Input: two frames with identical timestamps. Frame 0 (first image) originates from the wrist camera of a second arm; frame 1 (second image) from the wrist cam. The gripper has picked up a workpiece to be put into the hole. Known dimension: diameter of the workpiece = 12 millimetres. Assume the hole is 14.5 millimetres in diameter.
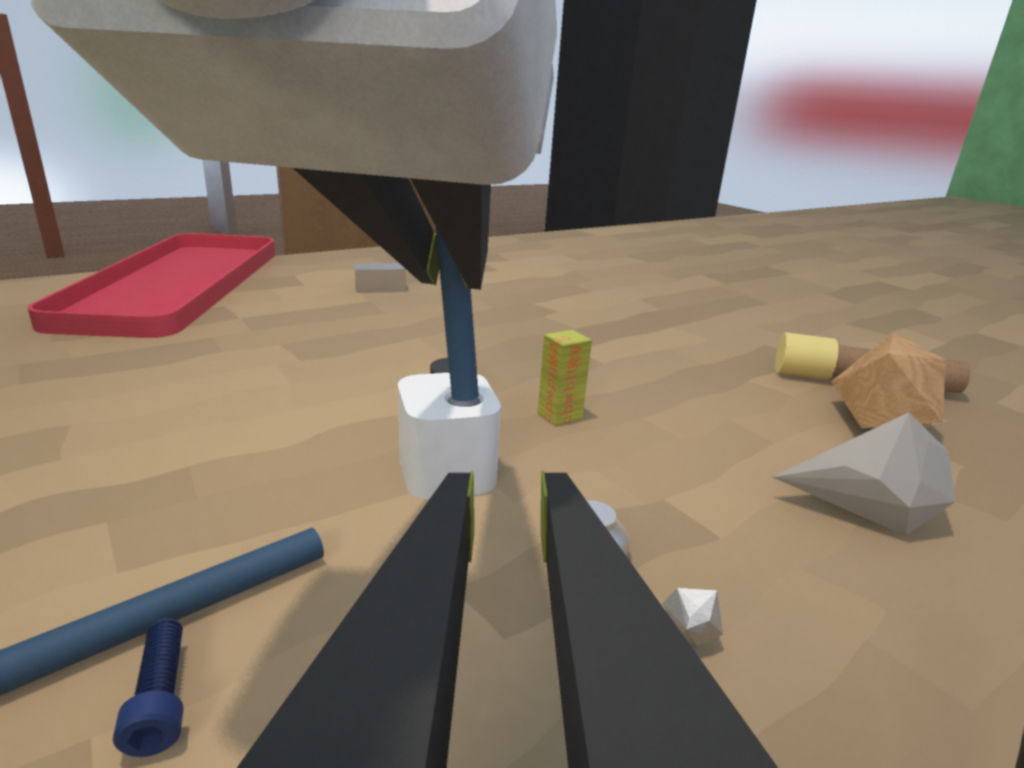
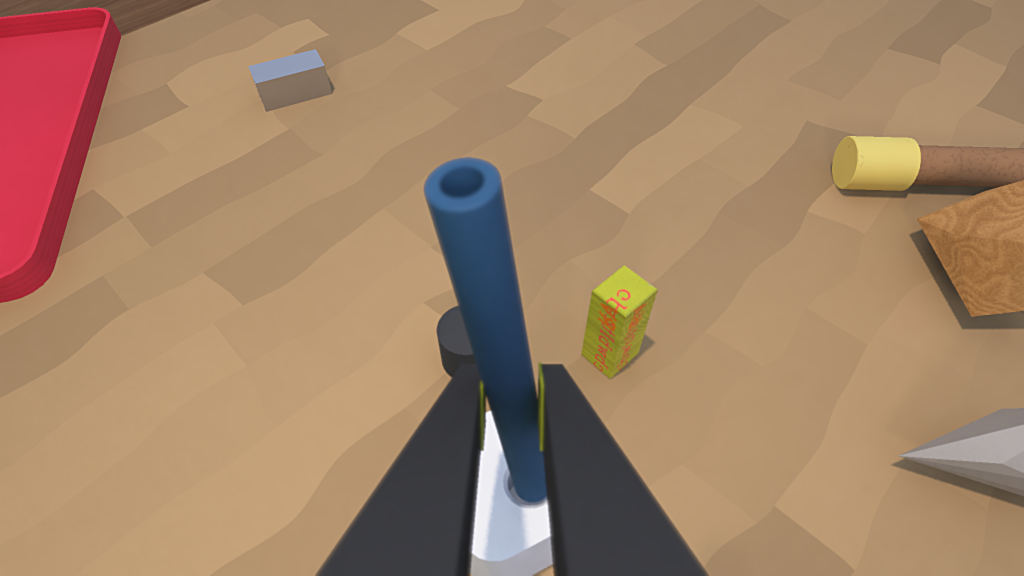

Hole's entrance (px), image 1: [464, 398]
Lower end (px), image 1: [465, 395]
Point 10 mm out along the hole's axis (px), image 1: [464, 377]
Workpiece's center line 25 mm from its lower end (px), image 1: [460, 341]
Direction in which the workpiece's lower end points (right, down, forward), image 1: [0.05, 0.91, 0.41]
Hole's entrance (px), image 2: [530, 481]
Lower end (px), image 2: [532, 483]
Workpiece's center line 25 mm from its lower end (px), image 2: [525, 451]
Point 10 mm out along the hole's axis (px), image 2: [530, 469]
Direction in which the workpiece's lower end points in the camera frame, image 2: [0.11, 0.61, 0.79]
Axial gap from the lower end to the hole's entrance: 2.0 mm
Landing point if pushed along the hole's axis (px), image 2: [532, 485]
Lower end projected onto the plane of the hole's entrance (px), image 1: [465, 399]

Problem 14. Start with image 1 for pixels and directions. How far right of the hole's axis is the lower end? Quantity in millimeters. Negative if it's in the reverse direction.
0.4

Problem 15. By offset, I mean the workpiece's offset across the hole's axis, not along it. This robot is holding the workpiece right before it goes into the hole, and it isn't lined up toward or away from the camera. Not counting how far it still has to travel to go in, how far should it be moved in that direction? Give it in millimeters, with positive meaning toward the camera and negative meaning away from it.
-1.5 mm

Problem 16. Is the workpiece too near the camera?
Yes

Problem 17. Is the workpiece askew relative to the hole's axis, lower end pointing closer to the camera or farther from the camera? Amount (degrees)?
2° closer

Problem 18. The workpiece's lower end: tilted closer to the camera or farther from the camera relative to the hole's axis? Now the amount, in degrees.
2° closer

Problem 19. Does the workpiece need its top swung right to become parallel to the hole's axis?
Yes

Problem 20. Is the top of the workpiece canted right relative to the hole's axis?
No

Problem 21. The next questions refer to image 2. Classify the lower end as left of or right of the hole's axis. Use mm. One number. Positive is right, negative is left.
0.9

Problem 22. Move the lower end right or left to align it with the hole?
Left

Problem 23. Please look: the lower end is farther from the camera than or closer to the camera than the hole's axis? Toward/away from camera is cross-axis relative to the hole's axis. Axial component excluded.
Closer

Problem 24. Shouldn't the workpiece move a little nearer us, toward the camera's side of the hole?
No
